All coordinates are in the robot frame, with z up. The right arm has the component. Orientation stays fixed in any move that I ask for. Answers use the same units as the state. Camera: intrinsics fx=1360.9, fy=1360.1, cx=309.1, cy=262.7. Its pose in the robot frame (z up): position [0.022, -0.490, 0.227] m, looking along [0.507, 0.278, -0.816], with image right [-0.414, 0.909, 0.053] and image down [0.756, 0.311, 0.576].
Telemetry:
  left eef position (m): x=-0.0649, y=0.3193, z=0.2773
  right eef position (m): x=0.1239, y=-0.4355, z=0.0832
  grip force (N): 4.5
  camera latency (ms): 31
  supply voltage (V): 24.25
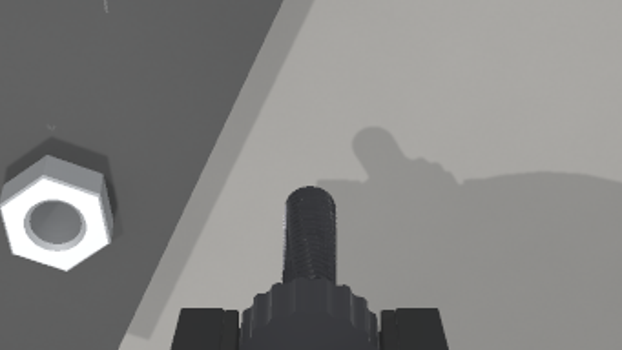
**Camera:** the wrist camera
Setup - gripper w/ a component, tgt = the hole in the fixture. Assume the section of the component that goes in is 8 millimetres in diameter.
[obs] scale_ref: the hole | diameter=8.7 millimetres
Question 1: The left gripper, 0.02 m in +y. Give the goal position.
x=-0.0649, y=0.3393, z=0.2773
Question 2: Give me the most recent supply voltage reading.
24.25 V
